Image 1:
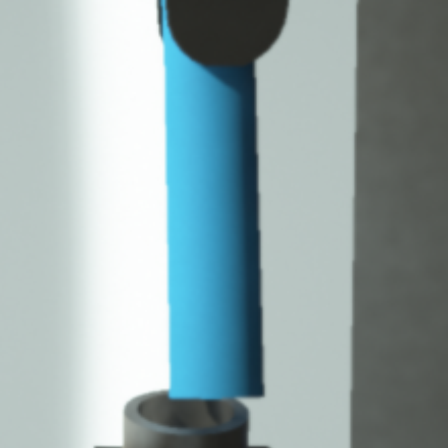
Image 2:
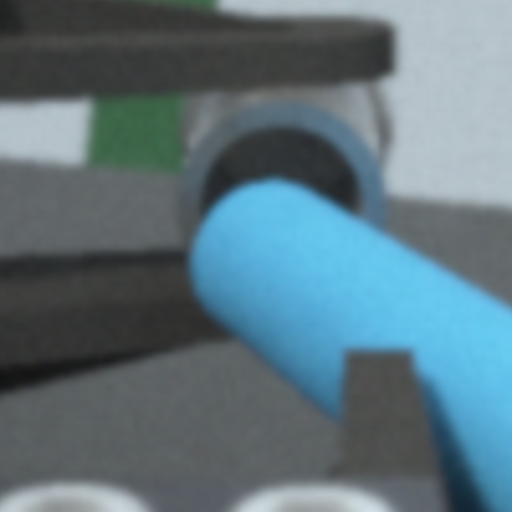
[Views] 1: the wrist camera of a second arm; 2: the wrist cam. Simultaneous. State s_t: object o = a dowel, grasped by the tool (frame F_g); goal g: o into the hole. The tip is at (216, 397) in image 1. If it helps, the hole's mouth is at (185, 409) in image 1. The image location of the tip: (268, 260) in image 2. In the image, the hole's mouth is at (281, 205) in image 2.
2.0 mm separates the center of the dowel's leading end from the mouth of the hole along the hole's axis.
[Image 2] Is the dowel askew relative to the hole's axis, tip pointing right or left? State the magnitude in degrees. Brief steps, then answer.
Tip at (268, 260)
30 mm back along its center line: (430, 375)
If it were straight, that would be at (257, 389)
The difference has a component of 173.7 px right
At about 17.72 px/mm, that's 173.7 / 17.72 = 9.8 mm
Its tail end leans asin(9.8 / 30) = 19° that way, so its tip points left
=> 19° left

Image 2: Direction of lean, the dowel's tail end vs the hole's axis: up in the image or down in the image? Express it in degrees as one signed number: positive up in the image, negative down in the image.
0

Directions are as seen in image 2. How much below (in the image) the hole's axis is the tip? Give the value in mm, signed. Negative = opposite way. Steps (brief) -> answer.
Tip at (268, 260), hole at (281, 205)
Gap along the axis ≈ 2.0 mm
Pushed straight in, it lands at (269, 253)
Its miss has a component of 48.1 px down in the image
Scale that way ≈ 13.88 px/mm
Offset = 48.1 / 13.88 = 3.5 mm
=> 3.5
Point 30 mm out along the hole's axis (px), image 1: (191, 154)
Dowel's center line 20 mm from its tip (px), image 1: (212, 228)
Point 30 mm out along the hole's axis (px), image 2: (273, 319)
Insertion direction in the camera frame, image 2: [-0.02, -0.11, 0.99]
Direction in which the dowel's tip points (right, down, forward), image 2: [-0.34, -0.10, 0.93]
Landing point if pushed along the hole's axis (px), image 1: (215, 412)

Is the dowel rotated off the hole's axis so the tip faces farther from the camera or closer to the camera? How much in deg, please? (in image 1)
19° closer

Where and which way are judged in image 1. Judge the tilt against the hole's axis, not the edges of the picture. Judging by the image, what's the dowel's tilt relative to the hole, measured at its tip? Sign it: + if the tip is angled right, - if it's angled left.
3°

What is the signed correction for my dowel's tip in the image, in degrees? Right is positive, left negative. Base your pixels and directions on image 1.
-3°

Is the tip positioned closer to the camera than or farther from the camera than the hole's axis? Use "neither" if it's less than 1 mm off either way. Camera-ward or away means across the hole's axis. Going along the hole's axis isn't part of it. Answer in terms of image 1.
neither
